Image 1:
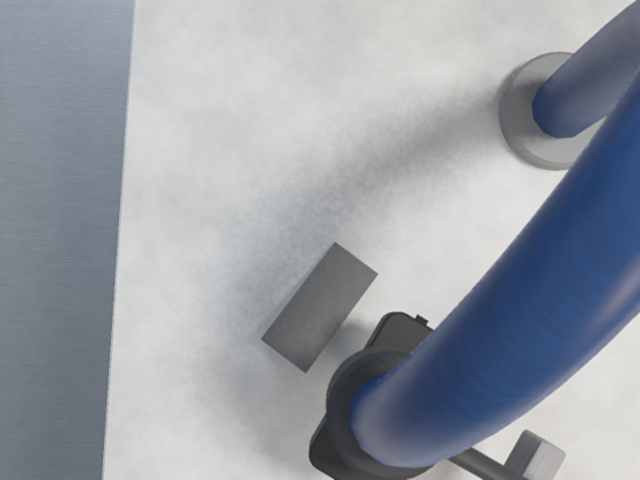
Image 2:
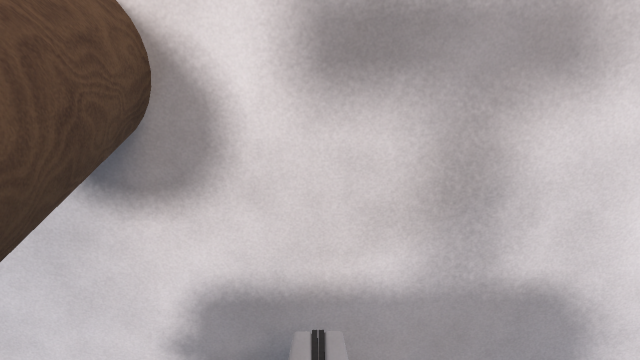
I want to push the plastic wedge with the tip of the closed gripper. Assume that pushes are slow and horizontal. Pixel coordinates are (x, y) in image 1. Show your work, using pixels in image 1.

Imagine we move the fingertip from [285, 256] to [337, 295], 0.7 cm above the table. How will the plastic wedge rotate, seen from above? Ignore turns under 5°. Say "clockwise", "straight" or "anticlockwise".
Center of mass: [310, 319]
Looking along the push, its line passes 2.7 cm left of the center of mass.
Pushing on the left turns it clockwise.
Answer: clockwise
